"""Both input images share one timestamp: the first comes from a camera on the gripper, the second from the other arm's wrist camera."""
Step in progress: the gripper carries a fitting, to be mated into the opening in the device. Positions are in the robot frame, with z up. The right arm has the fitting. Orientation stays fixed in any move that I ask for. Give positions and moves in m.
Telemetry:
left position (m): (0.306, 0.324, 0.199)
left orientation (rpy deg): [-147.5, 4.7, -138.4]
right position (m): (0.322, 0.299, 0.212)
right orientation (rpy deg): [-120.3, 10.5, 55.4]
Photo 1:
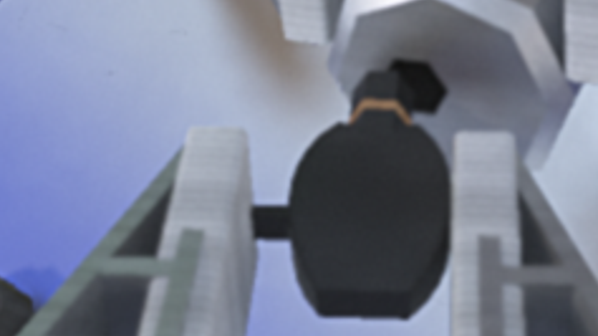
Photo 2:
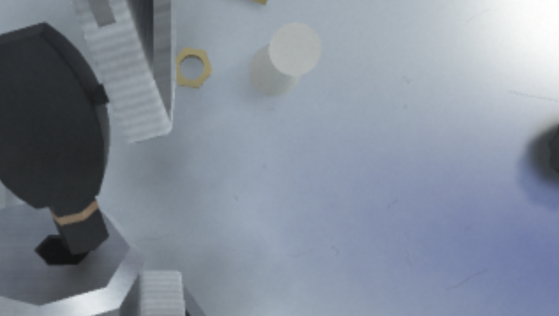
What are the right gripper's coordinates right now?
(0.322, 0.299, 0.212)
